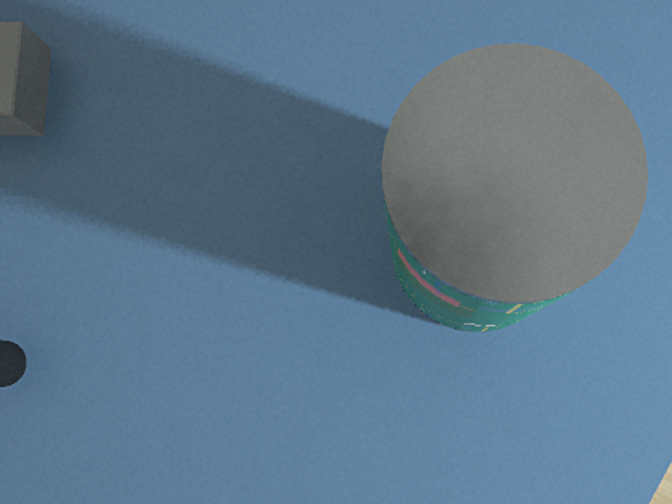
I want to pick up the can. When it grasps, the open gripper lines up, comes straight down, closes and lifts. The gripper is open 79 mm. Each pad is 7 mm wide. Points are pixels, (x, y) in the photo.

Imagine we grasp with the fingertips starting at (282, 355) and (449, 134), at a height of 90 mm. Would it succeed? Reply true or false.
false
